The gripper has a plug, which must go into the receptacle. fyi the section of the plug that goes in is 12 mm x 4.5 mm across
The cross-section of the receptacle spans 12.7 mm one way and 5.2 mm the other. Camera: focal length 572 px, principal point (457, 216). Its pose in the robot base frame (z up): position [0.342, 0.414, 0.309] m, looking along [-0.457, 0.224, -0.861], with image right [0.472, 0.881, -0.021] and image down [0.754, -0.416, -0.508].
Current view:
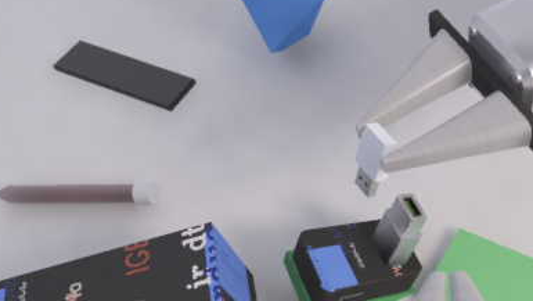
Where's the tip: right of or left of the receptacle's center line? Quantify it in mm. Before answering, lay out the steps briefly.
Tip at (364, 189), receptacle at (412, 206)
Gap along the axis ≈ 8.5 mm
Pushed straight in, it lands at (359, 201)
Its miss has a component of 49.9 px left
Scale that way ≈ 2.0 px/mm
Offset = 49.9 / 2.0 = 25.0 mm
=> left, 25.0 mm
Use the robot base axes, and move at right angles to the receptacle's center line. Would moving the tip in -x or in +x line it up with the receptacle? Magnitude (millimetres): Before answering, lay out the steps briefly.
Move right ≈ 25.0 mm, along [0.69, 0.63, -0.34]
Move away from the camera ≈ 13.4 mm, along [-0.72, 0.61, -0.33]
x: 25.0 × 0.69 + 13.4 × -0.72 = 7.6 mm
=> +x, 7.6 mm
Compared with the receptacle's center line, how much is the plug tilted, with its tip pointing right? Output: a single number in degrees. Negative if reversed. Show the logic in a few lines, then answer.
Tip at (364, 189)
30 mm back along its center line: (379, 138)
If it were straight, that would be at (384, 144)
The difference has a component of 6.9 px left
At about 2.25 px/mm, that's 6.9 / 2.25 = 3.1 mm
Its rear end leans asin(3.1 / 30) = 6° that way, so its tip points right
=> 6
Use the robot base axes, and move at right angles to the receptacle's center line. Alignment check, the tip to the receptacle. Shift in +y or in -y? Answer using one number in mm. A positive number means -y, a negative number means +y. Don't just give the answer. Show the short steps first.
Move right ≈ 25.0 mm, along [0.69, 0.63, -0.34]
Move away from the camera ≈ 13.4 mm, along [-0.72, 0.61, -0.33]
y: 25.0 × 0.63 + 13.4 × 0.61 = 23.9 mm
=> -23.9
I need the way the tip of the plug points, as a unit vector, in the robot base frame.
[0.13, -0.46, -0.88]
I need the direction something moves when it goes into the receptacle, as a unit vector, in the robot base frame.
[0.00, -0.48, -0.88]
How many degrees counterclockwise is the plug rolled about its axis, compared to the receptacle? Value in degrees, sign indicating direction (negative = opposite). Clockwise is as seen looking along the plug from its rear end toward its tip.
7
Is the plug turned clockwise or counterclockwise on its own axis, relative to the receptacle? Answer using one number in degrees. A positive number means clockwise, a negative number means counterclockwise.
-7
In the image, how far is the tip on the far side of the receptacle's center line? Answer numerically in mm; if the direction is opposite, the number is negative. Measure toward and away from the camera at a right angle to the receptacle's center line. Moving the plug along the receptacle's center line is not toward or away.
-13.4
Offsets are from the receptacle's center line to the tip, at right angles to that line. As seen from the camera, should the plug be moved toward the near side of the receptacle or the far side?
far
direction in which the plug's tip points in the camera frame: [-0.33, 0.74, 0.59]
